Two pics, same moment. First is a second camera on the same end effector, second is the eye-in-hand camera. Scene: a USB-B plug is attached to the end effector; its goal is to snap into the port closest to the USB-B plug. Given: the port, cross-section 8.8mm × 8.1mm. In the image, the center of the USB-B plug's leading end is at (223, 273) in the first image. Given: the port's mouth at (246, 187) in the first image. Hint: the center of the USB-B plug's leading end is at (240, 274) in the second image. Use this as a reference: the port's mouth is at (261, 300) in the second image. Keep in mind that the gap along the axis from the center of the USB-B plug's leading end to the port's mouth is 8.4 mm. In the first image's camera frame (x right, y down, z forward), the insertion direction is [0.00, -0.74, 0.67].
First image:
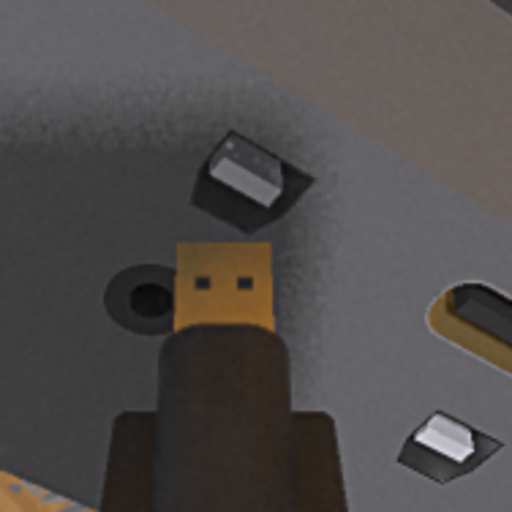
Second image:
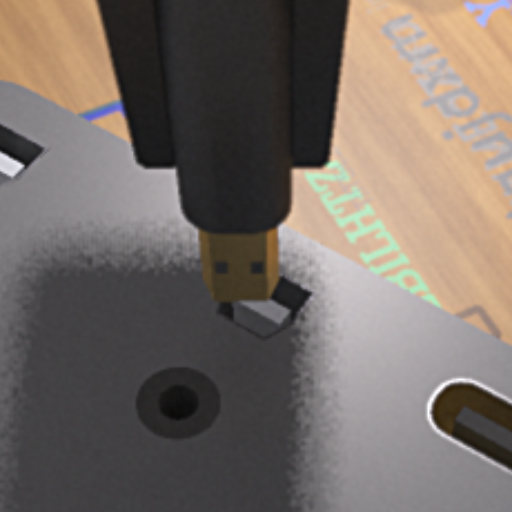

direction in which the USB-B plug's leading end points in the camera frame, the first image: [0.00, -0.74, 0.67]
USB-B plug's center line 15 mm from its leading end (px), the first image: (223, 392)
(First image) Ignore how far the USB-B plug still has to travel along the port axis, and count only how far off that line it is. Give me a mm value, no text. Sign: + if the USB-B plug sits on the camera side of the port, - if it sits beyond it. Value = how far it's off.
-3.0
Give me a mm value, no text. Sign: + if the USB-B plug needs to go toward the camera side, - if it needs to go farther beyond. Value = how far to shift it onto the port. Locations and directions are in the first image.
3.0
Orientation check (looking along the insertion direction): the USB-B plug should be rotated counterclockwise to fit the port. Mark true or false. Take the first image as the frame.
False
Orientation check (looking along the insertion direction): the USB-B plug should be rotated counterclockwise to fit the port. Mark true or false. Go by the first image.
False
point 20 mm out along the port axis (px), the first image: (248, 336)
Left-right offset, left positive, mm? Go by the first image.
2.1 mm
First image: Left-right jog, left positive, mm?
-2.1 mm
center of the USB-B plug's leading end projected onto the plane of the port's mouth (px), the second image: (243, 322)
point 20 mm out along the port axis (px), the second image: (257, 172)
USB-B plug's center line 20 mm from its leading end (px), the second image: (232, 131)
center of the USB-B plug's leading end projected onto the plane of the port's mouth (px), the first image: (223, 214)
